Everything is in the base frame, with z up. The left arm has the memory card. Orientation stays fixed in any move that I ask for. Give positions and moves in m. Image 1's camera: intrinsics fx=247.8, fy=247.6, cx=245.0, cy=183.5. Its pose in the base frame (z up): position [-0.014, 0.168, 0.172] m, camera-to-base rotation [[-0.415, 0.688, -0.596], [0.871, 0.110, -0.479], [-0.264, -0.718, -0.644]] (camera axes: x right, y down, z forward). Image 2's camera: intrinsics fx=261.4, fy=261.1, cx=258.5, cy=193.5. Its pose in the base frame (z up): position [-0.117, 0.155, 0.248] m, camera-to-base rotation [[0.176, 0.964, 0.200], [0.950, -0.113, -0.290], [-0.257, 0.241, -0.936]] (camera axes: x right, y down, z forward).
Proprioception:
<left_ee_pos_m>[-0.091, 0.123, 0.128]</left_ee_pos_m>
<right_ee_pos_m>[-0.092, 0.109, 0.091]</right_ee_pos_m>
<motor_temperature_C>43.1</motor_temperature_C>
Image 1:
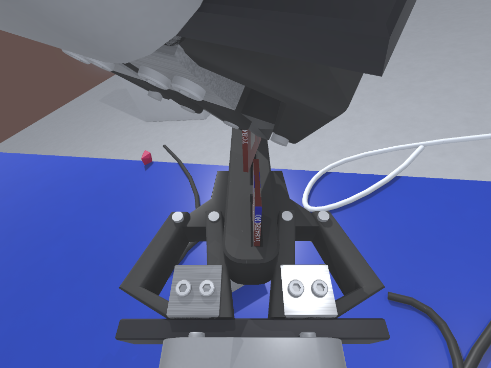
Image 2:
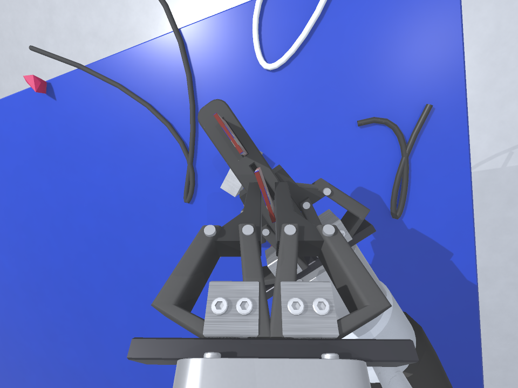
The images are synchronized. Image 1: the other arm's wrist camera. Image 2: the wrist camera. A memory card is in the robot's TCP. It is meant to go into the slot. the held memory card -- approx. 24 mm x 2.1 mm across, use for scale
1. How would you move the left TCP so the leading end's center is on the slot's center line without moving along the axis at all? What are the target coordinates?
[-0.094, 0.122, 0.128]
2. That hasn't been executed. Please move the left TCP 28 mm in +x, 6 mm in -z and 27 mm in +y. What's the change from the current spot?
[0.028, 0.027, -0.006]
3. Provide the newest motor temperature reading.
43.1 C
